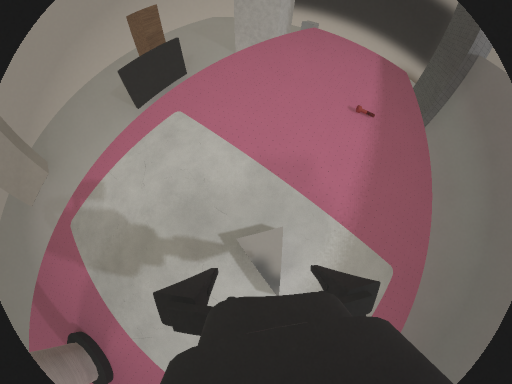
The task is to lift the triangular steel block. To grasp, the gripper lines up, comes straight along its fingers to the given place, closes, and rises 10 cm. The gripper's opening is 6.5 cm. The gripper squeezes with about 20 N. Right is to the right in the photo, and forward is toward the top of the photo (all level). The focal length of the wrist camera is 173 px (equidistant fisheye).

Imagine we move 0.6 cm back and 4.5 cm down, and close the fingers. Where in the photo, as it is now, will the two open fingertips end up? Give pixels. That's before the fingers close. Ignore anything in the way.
[226, 275] and [295, 273]

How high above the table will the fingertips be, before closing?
0.9 cm

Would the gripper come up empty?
No

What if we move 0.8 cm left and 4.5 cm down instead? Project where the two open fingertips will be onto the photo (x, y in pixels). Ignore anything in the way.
[218, 268] and [286, 267]

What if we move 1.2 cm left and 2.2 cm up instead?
[191, 269] and [303, 269]

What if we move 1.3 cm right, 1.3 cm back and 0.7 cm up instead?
[235, 290] and [331, 283]

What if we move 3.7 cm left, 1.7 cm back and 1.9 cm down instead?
[178, 285] and [257, 290]

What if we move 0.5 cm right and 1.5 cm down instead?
[227, 270] and [309, 267]

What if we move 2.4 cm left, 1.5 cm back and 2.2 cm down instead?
[194, 284] and [273, 286]

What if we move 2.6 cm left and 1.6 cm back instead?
[182, 288] and [274, 292]

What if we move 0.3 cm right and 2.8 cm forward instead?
[223, 231] and [311, 229]
